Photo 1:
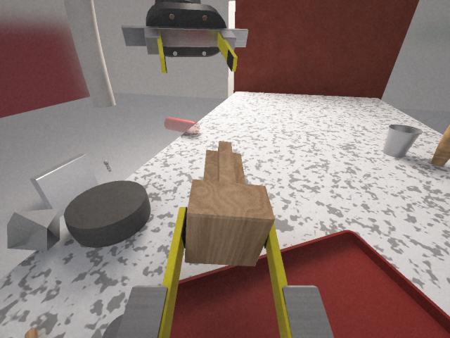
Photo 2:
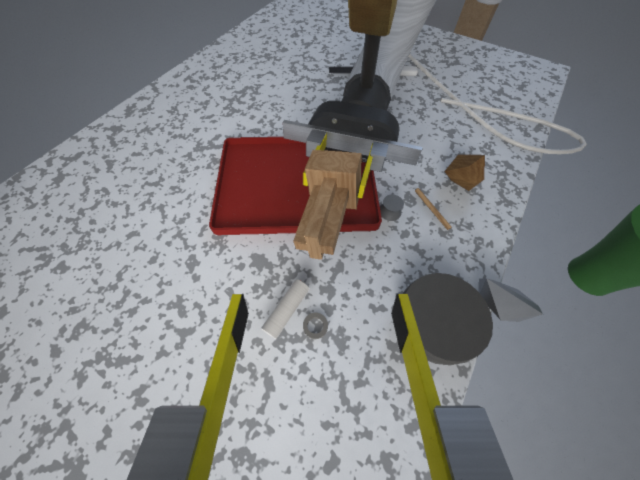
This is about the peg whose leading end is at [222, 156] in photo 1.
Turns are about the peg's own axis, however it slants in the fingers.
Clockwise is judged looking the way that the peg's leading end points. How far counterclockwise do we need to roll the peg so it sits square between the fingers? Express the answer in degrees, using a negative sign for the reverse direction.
+8
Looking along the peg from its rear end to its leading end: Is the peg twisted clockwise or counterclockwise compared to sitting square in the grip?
Clockwise
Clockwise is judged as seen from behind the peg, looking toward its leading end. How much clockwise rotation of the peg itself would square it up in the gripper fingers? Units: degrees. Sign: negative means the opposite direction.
-8
